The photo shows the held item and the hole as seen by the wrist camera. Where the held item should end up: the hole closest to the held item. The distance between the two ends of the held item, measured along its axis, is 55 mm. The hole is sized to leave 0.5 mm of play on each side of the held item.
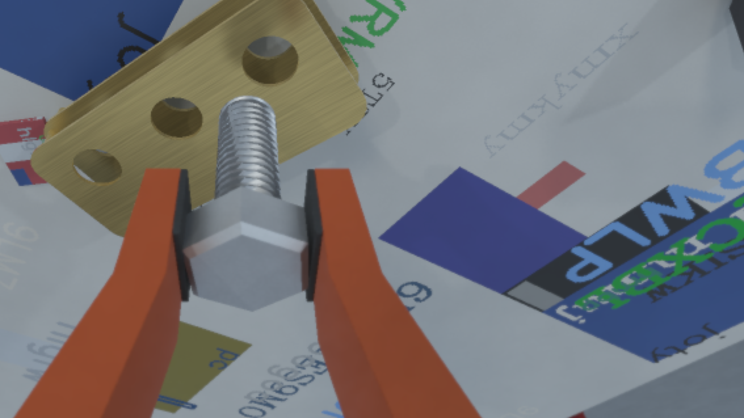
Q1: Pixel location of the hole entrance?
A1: (270, 62)
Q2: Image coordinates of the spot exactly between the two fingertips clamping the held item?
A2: (247, 205)
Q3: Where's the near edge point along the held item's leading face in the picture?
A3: (246, 95)
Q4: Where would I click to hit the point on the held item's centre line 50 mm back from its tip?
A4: (247, 256)
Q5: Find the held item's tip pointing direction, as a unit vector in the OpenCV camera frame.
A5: [0.00, -0.68, 0.73]
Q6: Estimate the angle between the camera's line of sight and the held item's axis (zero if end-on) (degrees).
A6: 35°
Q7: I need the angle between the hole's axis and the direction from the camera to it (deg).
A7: 30°
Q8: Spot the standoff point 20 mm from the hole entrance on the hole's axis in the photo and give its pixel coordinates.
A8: (272, 100)
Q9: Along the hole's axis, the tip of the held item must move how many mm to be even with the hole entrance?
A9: 19.8 mm
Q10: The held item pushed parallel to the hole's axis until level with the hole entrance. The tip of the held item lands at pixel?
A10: (247, 80)
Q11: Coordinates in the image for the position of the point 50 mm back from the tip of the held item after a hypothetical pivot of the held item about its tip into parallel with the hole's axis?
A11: (247, 256)
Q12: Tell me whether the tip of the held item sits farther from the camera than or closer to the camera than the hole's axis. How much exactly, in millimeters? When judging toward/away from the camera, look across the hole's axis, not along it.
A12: Farther, 5.8 mm
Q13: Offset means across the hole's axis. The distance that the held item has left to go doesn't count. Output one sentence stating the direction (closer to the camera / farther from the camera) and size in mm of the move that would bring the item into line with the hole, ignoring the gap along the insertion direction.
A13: Move it 5.8 mm closer to the camera.
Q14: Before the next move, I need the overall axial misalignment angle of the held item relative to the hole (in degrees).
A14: 0°
